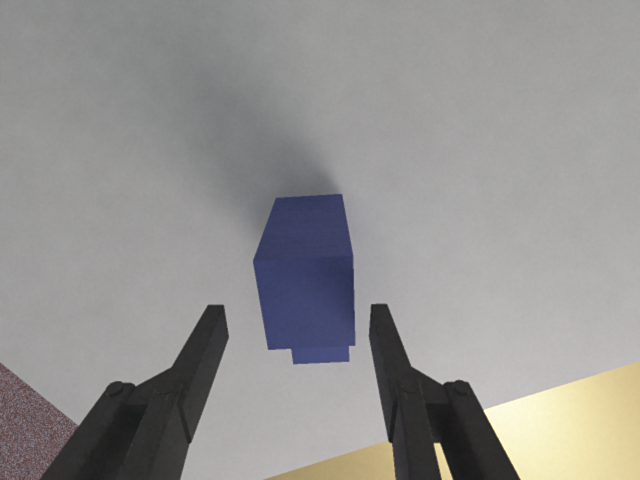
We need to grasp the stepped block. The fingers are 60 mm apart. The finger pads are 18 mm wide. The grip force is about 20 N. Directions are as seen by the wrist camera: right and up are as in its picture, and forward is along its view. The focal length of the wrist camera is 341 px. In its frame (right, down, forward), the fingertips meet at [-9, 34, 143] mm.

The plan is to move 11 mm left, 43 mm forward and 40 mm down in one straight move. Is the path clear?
Yes.
